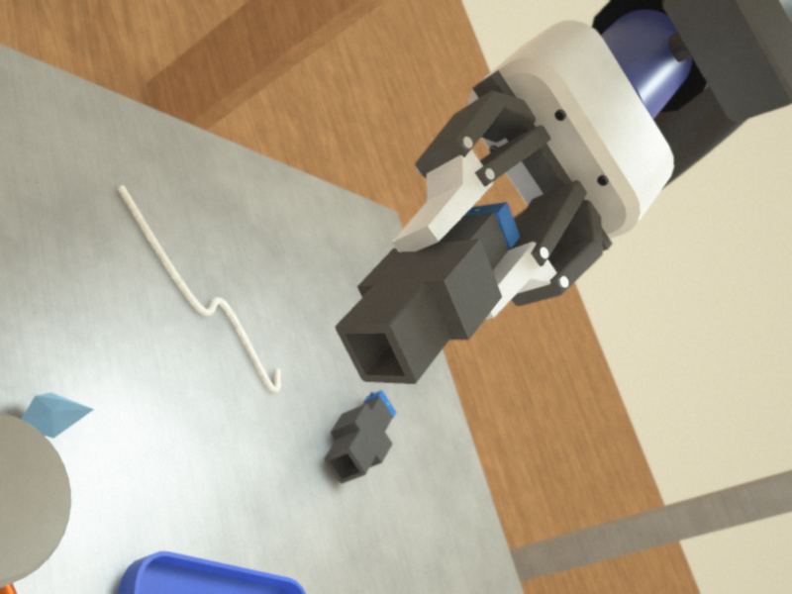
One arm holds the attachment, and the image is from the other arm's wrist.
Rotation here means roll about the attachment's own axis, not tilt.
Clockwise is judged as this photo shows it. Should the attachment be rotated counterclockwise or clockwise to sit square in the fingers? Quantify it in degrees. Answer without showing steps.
16° counterclockwise
